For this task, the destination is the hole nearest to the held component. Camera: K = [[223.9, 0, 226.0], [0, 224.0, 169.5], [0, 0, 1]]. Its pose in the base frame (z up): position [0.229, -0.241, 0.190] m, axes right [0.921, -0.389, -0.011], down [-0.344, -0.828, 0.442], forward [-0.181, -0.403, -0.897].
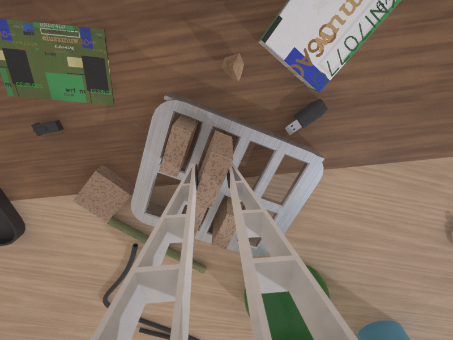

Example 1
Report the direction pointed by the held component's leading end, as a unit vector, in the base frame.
[0.00, 0.00, -1.00]

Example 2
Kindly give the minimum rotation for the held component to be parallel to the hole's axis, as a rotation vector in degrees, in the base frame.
[0, 0, 0]

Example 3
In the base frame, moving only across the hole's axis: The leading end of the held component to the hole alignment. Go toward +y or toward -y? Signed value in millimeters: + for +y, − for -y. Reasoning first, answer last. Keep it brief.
Move to the right ≈ 1.1 mm, along [0.85, -0.52, 0.00]
Move further from the camera ≈ 2.6 mm, along [-0.52, -0.85, 0.00]
y: 1.1 × -0.52 + 2.6 × -0.85 = -2.8 mm
Answer: -2.8

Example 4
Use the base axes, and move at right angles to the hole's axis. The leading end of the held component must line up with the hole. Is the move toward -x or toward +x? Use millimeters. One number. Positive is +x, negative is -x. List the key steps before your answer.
Move to the right ≈ 1.1 mm, along [0.85, -0.52, 0.00]
Move further from the camera ≈ 2.6 mm, along [-0.52, -0.85, 0.00]
x: 1.1 × 0.85 + 2.6 × -0.52 = -0.4 mm
Answer: -0.4

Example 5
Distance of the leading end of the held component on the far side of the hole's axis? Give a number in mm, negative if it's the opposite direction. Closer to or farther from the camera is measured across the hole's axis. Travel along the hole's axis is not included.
-2.6

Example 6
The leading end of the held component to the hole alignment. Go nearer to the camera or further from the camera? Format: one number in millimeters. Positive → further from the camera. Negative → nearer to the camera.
+2.6

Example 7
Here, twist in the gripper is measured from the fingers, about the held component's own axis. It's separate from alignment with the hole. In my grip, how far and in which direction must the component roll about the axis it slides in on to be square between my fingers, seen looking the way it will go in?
23° counterclockwise

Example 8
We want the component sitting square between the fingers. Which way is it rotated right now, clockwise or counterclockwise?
Right now it's rotated clockwise, by 23°.

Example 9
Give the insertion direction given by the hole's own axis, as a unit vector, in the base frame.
[0.00, 0.00, -1.00]

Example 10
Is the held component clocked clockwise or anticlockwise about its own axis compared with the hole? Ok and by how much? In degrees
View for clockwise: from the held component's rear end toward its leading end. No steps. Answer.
0°

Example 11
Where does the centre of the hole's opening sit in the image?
(216, 157)

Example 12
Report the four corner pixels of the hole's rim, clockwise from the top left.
(213, 127), (239, 137), (218, 184), (195, 176)

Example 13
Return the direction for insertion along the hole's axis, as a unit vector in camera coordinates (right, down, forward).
[0.01, -0.44, 0.90]

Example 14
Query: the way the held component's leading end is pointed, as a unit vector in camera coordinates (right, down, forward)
[0.01, -0.44, 0.90]

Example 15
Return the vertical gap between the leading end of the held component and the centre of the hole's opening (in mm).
0.5 mm

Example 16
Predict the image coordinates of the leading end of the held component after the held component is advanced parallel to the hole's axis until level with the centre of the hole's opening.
(215, 154)
